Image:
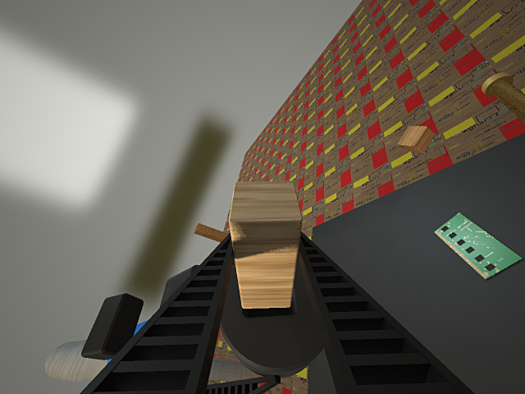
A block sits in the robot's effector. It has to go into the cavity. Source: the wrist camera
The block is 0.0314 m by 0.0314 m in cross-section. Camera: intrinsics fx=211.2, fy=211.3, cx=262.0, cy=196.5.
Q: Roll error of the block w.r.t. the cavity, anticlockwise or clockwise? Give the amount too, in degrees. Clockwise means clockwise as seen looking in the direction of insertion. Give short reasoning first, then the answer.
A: Across its tip, its midline runs from [243, 285] to [287, 284]
Matched to the cavity, that would run from [243, 286] to [287, 283]
So it's rolled about 2° clockwise
Answer: 2° clockwise

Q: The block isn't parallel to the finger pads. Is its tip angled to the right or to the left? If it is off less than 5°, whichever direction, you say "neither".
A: neither

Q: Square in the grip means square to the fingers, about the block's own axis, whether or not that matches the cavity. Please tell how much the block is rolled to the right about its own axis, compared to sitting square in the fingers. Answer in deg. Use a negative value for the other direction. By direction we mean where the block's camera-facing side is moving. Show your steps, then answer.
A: Across its tip, its midline runs from [243, 285] to [287, 284]
Square in the fingers, that would run from [243, 285] to [287, 284]
So it's rolled about 0°
Answer: 0

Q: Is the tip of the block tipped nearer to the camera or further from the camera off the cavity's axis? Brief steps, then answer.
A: If it were straight, the block would be seen about 22° from end-on
It's seen about 30° from end-on
Its back end leans 30 - 22 = 8° further from the camera, so its tip points nearer to the camera
Answer: nearer

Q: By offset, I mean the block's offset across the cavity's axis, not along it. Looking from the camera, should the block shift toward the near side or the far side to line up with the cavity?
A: Far side

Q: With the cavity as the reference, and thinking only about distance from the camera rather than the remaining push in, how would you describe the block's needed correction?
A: Further from the camera

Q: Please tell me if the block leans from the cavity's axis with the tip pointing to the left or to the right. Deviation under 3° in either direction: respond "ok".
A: ok

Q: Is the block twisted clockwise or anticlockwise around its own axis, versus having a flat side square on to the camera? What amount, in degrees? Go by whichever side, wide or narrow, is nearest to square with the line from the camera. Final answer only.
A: 1° anticlockwise
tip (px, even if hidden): [265, 285]
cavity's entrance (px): [268, 288]
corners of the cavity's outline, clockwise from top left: [244, 267], [288, 264], [296, 313], [243, 317]
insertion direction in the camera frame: [0.03, 0.71, 0.71]
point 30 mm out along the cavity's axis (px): [267, 270]
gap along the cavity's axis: 12.7 mm
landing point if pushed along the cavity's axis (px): [266, 292]
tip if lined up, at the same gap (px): [268, 281]
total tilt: 8°
